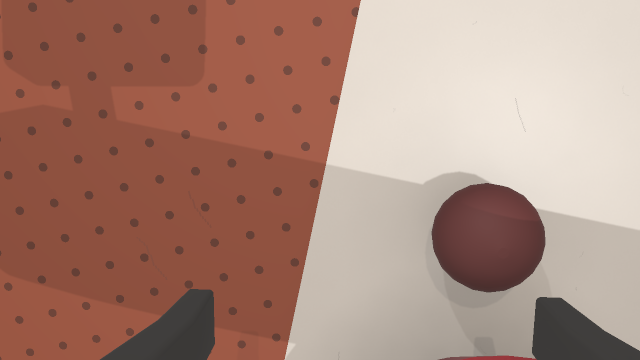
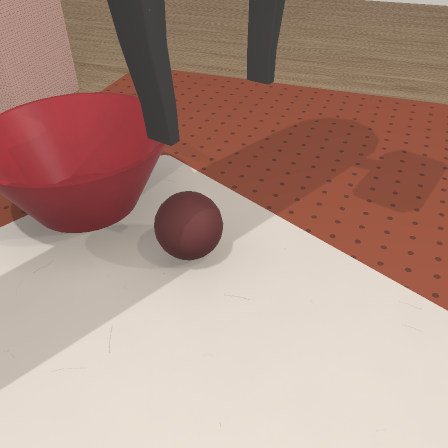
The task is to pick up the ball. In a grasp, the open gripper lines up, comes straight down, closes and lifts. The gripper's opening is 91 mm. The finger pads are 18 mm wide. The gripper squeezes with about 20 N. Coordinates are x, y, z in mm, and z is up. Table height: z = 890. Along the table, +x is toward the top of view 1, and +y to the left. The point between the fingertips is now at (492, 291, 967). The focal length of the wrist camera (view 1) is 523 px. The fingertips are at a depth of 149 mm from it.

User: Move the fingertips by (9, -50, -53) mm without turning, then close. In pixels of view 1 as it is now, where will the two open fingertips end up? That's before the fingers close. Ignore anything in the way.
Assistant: (376, 241) and (618, 246)

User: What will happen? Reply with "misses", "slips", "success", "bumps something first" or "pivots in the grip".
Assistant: success

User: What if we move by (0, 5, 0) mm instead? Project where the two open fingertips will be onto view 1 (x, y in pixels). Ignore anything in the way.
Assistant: (197, 318) and (516, 326)

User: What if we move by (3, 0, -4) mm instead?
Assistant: (216, 304) and (529, 312)

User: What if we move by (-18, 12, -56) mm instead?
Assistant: (218, 302) and (447, 308)
